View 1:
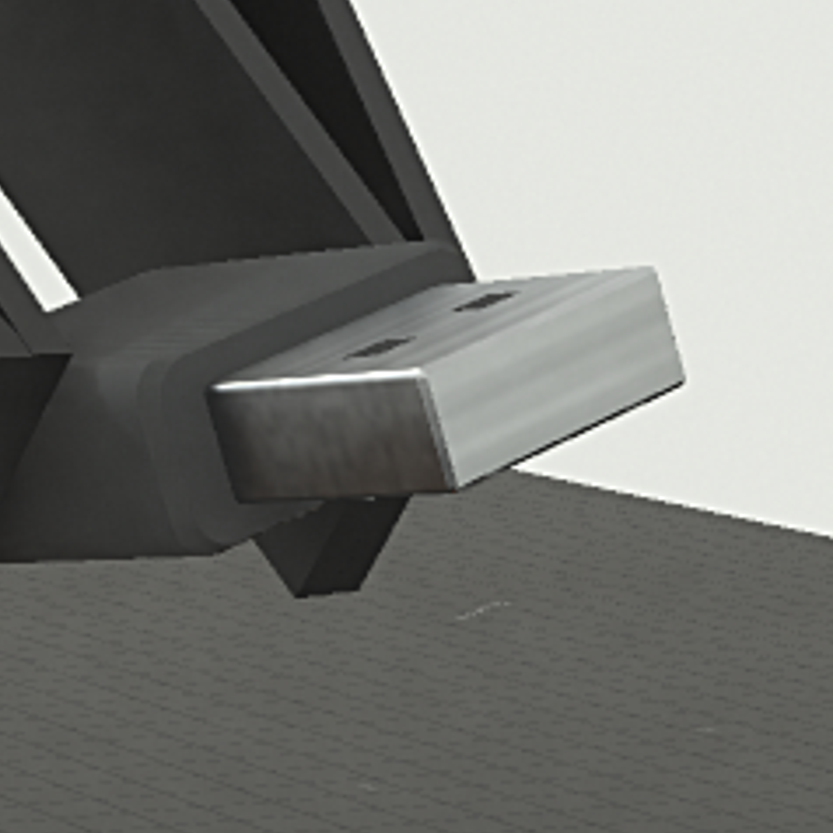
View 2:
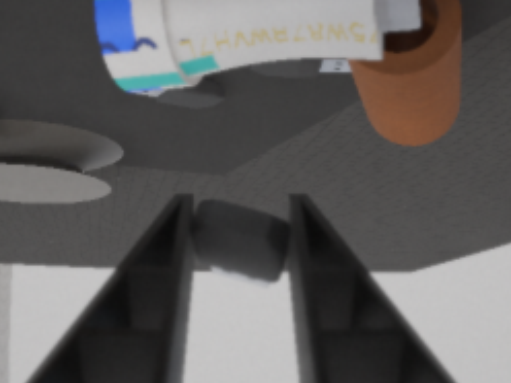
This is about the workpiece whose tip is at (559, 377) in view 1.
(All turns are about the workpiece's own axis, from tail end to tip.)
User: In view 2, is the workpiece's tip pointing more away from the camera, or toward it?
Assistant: away
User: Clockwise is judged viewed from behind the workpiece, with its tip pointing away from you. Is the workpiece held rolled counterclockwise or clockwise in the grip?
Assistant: clockwise
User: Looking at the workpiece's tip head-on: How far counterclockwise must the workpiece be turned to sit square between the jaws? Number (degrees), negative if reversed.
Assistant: -16
